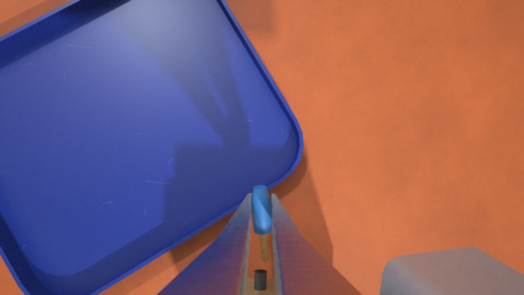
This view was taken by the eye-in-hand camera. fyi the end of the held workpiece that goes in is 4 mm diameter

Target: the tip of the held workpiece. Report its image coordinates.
(265,260)

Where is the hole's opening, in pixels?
(260,271)

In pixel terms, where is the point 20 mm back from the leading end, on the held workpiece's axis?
(262,226)

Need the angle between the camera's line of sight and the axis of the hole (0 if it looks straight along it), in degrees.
73.0°

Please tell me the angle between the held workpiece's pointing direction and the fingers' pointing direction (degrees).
90.2°

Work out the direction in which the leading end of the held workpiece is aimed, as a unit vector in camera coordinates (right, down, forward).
[0.07, 0.98, 0.19]

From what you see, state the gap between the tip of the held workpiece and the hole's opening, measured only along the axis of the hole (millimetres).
7.1 mm

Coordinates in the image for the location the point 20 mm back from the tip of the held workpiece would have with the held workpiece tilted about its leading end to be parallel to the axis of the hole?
(266,224)

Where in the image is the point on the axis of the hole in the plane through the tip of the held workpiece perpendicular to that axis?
(261,258)

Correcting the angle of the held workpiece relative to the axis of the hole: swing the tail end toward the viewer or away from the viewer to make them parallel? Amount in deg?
Away, 15.4°

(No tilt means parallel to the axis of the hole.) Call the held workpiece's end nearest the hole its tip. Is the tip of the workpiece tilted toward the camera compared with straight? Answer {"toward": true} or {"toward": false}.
{"toward": false}

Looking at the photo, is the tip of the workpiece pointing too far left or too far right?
It's pointing too far right.

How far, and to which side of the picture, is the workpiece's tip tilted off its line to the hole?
6.0° to the right

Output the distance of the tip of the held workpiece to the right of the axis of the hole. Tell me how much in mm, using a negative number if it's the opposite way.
2.3

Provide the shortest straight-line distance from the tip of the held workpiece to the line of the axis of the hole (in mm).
3.8 mm
